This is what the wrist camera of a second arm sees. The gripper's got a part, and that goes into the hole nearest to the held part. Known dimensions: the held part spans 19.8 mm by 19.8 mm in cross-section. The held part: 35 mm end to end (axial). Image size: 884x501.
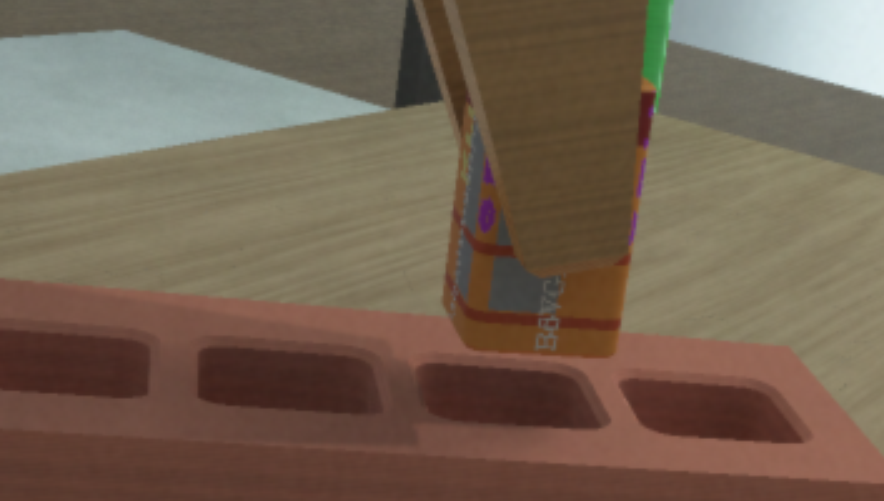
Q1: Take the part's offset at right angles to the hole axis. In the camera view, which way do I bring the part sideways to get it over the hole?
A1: To the left
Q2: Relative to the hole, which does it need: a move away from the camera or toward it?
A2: away
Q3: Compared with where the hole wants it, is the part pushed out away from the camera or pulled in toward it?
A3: Pulled in
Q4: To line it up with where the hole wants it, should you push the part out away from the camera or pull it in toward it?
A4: Push out
